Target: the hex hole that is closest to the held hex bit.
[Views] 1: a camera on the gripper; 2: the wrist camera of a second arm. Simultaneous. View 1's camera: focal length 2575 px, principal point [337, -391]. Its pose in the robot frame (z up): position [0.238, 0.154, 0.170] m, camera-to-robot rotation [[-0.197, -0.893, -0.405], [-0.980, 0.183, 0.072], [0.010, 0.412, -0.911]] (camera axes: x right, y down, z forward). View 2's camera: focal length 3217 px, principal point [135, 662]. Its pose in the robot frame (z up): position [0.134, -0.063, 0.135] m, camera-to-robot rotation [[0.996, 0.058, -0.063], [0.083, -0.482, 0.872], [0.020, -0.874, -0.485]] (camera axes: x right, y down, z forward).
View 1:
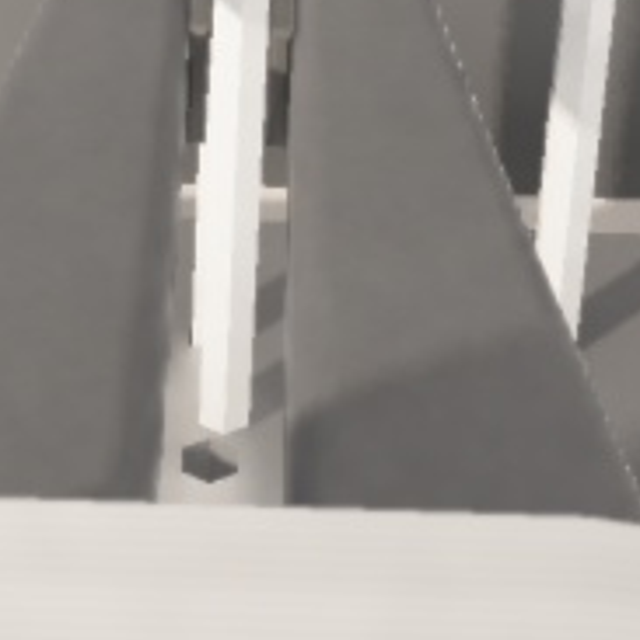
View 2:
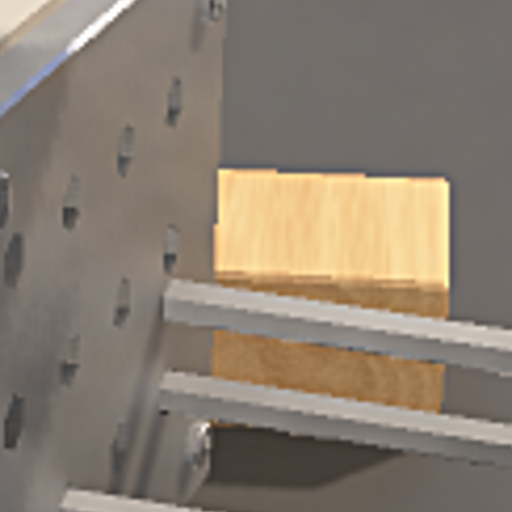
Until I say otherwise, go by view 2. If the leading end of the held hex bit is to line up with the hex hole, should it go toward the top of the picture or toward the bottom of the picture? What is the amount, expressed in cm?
0.40 cm up
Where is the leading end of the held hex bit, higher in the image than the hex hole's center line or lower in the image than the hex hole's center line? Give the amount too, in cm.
0.40 cm lower
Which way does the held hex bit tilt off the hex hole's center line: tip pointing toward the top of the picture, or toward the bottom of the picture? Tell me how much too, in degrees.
0°
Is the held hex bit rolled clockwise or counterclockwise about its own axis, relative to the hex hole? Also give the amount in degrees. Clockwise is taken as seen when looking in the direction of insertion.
0°
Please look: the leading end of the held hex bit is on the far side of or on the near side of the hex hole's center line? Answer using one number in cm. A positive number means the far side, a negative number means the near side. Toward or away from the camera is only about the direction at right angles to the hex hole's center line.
0.08
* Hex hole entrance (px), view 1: [209, 460]
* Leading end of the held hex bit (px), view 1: [224, 417]
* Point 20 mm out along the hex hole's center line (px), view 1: [219, 219]
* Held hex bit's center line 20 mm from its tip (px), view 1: [234, 180]
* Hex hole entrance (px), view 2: [170, 250]
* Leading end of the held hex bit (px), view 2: [167, 300]
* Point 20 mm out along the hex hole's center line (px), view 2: [405, 285]
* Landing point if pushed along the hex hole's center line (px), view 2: [166, 300]
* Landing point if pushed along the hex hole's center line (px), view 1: [224, 419]
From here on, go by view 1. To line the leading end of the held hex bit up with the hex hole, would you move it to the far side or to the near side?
Near side
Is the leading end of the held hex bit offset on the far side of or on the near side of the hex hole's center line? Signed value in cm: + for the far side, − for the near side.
0.40
